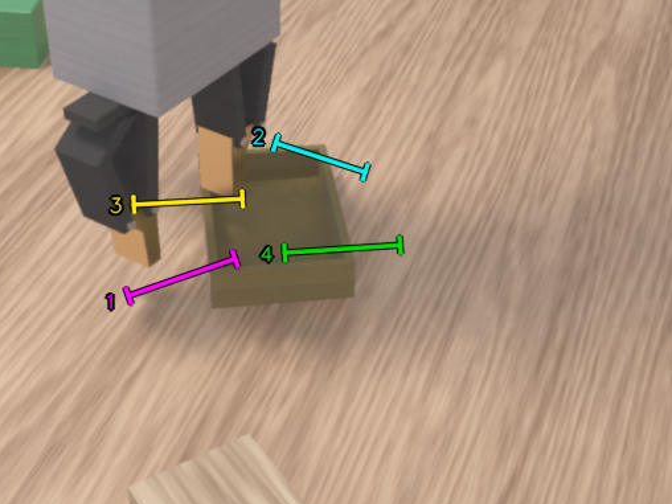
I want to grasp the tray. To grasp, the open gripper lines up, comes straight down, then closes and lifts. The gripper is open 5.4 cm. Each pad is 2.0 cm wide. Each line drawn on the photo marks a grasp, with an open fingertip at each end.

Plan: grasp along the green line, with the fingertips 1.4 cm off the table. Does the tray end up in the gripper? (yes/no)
yes
